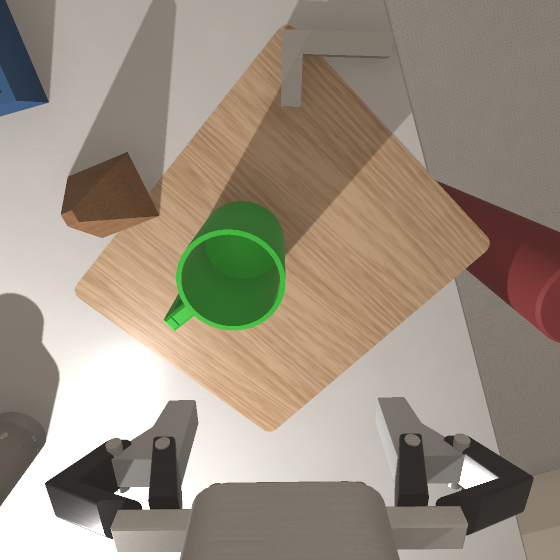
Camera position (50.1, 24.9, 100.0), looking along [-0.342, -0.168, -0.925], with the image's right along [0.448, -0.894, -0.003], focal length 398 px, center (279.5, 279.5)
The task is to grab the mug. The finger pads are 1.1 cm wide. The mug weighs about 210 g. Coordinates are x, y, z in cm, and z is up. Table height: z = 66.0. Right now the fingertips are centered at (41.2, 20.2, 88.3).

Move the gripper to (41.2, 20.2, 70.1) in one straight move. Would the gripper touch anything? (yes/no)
yes

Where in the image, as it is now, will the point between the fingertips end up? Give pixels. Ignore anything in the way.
(283, 253)

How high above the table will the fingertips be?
4.1 cm
